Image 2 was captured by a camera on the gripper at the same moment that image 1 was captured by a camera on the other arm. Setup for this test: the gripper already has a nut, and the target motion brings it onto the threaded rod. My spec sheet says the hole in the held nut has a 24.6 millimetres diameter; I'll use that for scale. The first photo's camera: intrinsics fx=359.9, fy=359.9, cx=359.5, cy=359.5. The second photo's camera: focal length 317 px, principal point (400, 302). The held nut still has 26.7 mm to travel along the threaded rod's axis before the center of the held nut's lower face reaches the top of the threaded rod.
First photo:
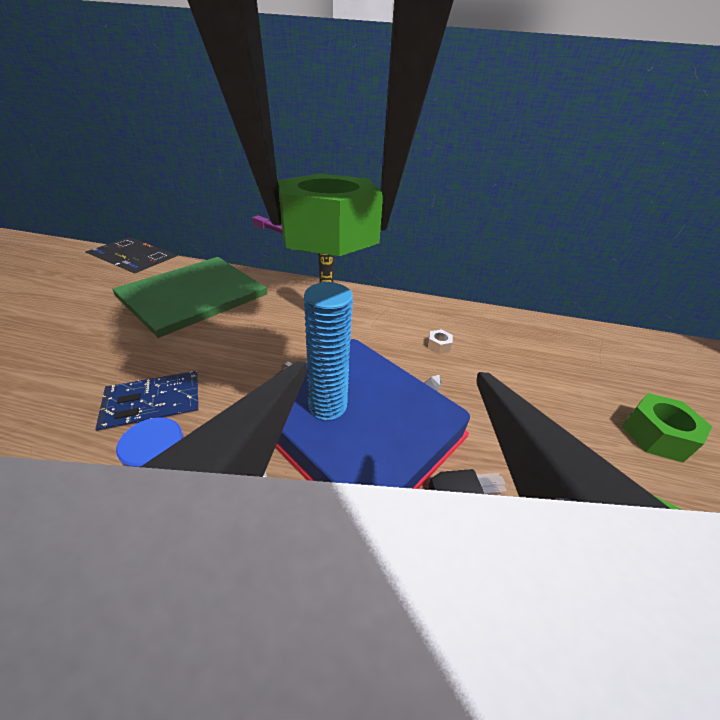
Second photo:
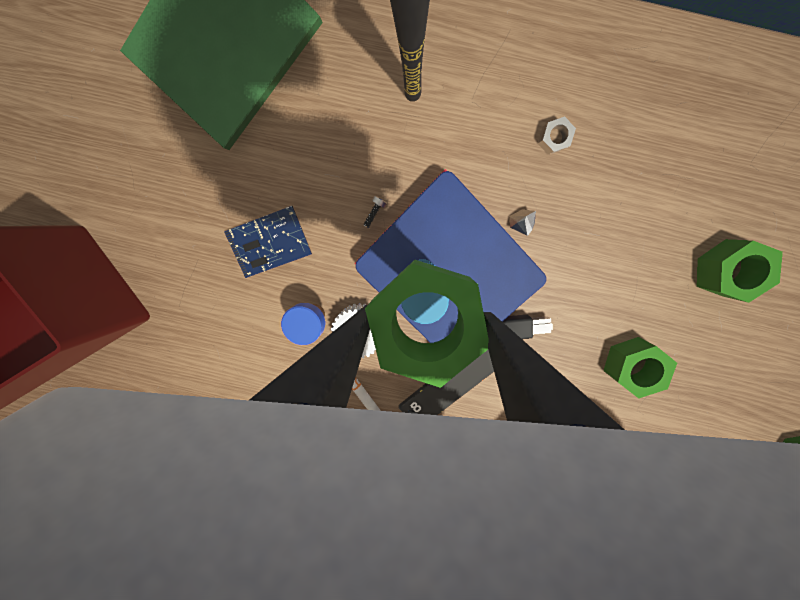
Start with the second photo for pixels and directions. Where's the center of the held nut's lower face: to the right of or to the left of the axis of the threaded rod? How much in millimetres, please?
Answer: Right, 0.1 mm
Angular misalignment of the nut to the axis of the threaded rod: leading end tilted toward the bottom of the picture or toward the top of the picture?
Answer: Down
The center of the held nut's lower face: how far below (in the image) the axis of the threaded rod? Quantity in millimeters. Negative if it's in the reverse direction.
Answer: -1.5
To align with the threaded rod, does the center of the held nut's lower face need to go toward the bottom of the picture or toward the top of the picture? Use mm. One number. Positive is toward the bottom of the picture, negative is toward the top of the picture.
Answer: +1.5
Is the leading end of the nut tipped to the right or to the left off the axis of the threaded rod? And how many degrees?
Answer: Right, 1.4°
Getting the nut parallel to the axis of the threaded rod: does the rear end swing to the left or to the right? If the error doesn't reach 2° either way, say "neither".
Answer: neither
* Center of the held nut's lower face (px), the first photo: (329, 236)
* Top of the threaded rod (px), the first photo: (328, 293)
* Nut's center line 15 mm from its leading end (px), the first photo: (328, 199)
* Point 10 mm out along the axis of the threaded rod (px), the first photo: (328, 273)
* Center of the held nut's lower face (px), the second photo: (426, 313)
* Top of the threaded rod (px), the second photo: (425, 301)
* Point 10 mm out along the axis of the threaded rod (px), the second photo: (425, 306)
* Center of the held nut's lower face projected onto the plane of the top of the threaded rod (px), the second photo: (425, 298)
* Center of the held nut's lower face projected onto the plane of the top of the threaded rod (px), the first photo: (328, 291)
